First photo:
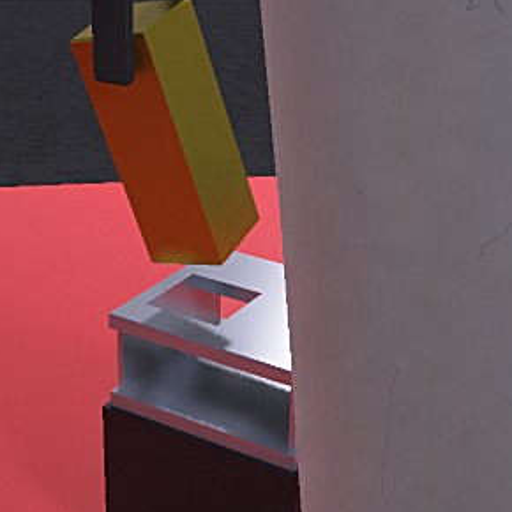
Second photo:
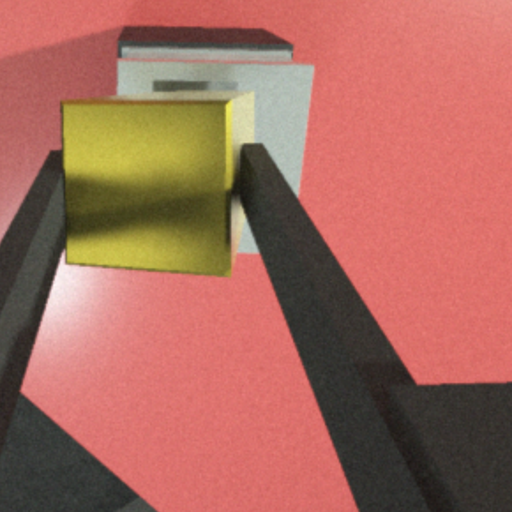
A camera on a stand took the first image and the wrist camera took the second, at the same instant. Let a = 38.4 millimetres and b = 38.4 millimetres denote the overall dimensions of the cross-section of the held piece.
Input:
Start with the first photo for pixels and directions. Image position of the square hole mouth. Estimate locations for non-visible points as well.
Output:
(204, 298)
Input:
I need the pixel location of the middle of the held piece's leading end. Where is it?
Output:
(207, 242)
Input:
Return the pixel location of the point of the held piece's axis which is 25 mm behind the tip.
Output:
(191, 196)
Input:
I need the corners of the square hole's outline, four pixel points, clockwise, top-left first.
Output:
(145, 304), (193, 273), (262, 293), (217, 326)
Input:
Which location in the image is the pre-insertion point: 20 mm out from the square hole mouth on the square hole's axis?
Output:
(204, 259)
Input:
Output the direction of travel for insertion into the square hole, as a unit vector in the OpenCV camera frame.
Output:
[-0.03, 0.93, 0.37]
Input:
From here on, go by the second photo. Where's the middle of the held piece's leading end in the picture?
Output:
(208, 136)
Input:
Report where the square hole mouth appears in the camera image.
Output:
(193, 121)
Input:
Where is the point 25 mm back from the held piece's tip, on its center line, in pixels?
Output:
(199, 142)
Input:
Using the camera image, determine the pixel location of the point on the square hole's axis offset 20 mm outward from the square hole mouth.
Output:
(197, 134)
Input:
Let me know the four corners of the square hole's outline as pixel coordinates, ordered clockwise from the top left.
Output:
(152, 80), (238, 81), (231, 161), (150, 160)
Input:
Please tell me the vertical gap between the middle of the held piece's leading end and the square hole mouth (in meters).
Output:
0.0268 m
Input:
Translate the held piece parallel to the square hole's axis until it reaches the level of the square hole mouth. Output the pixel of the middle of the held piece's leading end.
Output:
(202, 119)
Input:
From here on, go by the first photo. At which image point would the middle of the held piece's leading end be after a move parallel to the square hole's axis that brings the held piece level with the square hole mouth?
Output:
(206, 294)
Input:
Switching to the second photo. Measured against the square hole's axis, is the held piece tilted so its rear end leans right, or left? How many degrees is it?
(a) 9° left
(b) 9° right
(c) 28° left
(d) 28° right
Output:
a
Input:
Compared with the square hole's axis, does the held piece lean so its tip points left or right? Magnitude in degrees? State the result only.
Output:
right, 9°
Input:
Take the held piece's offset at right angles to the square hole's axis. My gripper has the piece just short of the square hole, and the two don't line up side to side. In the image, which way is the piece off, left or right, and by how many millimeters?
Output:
Right, 4.4 mm
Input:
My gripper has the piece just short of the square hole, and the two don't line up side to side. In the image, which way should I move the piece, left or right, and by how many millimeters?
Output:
Left, 4.4 mm
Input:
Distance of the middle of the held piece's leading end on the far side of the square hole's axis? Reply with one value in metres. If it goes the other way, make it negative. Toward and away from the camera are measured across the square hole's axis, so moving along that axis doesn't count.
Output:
0.0000
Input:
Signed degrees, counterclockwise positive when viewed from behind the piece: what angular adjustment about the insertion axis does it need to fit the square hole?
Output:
-3
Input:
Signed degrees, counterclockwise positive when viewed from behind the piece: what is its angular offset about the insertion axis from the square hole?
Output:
+3
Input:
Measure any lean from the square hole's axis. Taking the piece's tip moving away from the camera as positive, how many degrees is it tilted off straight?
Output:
15°
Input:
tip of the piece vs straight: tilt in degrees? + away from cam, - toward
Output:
+15°
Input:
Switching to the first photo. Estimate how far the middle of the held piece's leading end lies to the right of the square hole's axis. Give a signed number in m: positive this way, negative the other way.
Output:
+0.0010
